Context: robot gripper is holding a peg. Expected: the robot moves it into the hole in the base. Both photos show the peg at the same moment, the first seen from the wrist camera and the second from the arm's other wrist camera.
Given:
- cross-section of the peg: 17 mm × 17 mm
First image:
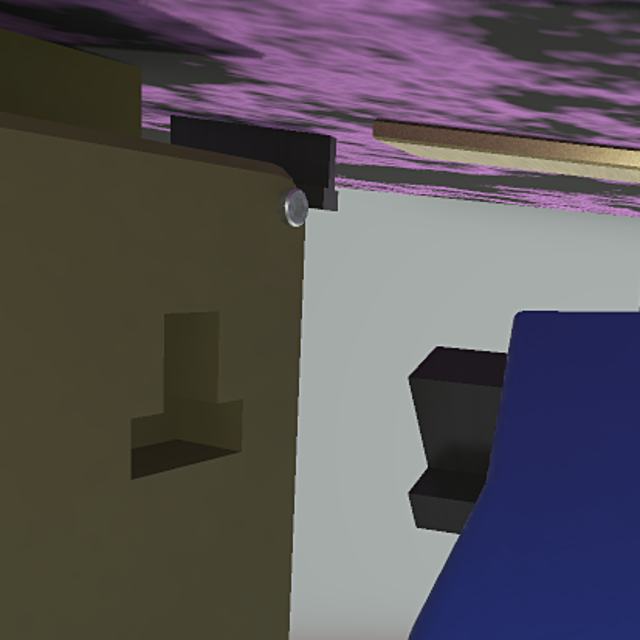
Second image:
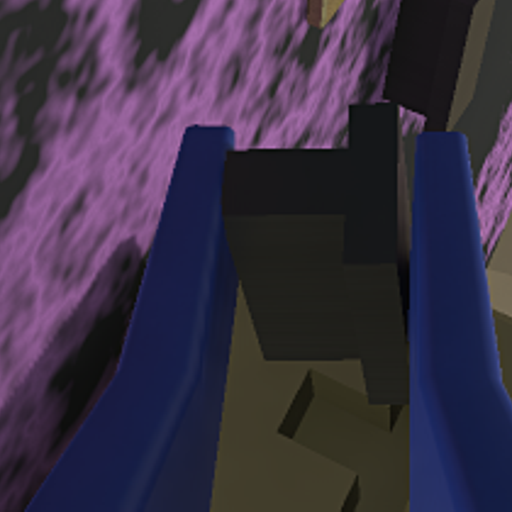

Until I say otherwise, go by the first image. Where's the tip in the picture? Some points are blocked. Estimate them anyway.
(436, 425)
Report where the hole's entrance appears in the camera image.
(191, 389)
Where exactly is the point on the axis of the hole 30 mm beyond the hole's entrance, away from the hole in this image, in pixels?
(404, 427)
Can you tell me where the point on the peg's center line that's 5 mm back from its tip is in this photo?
(475, 429)
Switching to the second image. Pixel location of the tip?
(340, 329)
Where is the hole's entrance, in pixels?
(358, 431)
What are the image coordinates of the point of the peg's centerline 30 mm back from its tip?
(315, 207)
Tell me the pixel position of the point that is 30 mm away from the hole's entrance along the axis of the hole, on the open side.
(349, 346)
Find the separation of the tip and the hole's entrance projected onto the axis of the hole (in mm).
34.0 mm
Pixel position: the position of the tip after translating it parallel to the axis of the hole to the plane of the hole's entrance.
(351, 428)
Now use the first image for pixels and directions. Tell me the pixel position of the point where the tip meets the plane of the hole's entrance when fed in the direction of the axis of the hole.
(191, 382)
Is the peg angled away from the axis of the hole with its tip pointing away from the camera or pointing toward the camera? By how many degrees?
away, 1°
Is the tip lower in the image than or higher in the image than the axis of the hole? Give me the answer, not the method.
higher
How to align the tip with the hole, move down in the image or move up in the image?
down
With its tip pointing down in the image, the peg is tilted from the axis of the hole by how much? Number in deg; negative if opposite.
3
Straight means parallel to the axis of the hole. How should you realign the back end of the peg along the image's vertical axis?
Tilt it down
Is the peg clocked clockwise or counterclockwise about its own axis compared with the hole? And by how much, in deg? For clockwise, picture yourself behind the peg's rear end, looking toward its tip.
counterclockwise, 25°
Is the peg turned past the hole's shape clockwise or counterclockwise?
counterclockwise
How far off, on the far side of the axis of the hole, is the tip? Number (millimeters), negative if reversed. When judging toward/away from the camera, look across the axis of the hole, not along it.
-0.3
